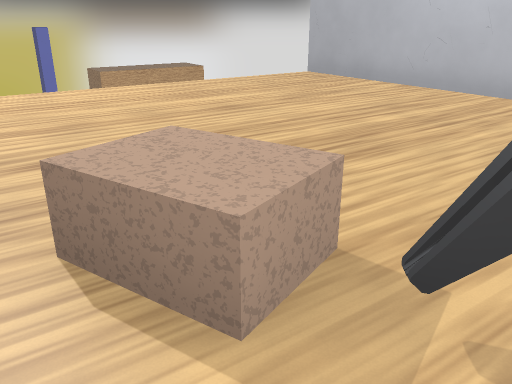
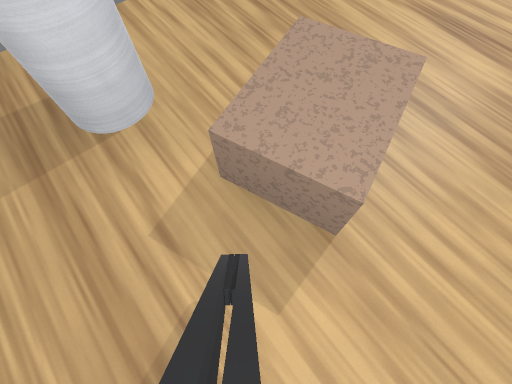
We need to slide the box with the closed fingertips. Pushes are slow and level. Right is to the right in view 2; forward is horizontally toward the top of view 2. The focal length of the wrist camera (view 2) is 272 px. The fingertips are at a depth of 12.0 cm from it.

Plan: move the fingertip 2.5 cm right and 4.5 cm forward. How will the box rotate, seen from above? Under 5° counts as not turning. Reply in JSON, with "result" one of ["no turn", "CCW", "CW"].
{"result": "no turn"}
